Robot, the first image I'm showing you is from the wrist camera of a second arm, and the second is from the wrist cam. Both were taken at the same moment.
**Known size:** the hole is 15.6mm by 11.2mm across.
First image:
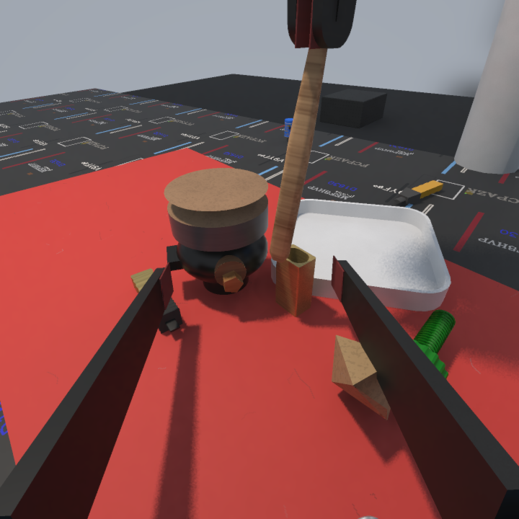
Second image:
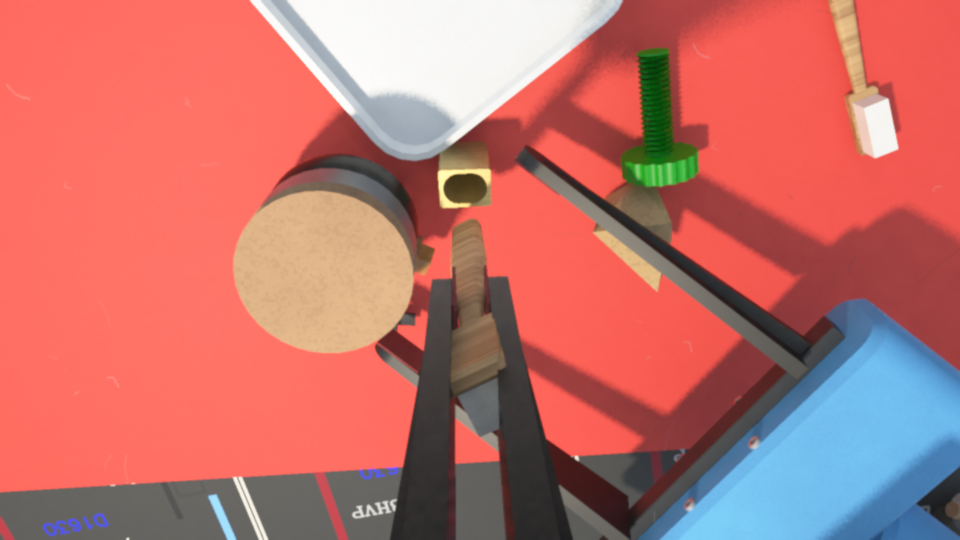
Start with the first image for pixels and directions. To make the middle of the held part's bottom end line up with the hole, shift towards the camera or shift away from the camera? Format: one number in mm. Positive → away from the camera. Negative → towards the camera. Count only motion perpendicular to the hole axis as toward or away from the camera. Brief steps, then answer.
The first image: leading end at (277,259), hole at (295,255)
The second image: leading end at (466,227), hole at (465,188)
Let g be the gap along the axis, d the offset away from the first image's camera, and s the offset to the right in the first image
s ≈ -9.6 mm
In the first image it looks -3.0 mm out along the axis: 0.81 g + 0.58 d + 0.02 s = -3.0
In the second image it looks 13.9 mm out along the axis: 0.31 g - 0.67 d - 0.67 s = 13.9
Solving: g = 3.4 mm, d = -9.6 mm
Answer: +9.6

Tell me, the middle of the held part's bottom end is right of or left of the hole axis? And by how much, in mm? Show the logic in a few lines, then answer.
Leading end at (277,259), hole at (295,255)
Gap along the axis ≈ 3.3 mm
Pushed straight in, it lands at (277,264)
Its miss has a component of 17.7 px left
Scale that way ≈ 1.85 px/mm
Offset = 17.7 / 1.85 = 9.6 mm
Answer: Left, 9.6 mm

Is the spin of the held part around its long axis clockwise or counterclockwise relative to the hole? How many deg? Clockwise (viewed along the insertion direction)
Counterclockwise, 24°

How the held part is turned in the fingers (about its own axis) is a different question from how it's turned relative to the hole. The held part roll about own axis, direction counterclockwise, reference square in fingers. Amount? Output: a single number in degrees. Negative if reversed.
+24

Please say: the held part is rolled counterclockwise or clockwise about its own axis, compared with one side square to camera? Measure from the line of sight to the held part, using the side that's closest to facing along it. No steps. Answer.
Clockwise

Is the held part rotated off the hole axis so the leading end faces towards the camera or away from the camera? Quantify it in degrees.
Towards, 8°

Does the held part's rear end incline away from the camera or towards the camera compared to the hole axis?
Away

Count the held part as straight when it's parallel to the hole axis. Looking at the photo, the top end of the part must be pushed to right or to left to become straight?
left

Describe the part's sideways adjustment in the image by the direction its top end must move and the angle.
Left, 8°
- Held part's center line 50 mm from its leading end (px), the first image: (296,164)
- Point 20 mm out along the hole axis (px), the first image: (297,223)
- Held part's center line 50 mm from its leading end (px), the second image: (468,257)
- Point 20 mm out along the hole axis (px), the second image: (465,207)
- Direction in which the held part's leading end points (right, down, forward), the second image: [-0.03, -0.23, 0.97]
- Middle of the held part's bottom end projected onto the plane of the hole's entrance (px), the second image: (466,224)
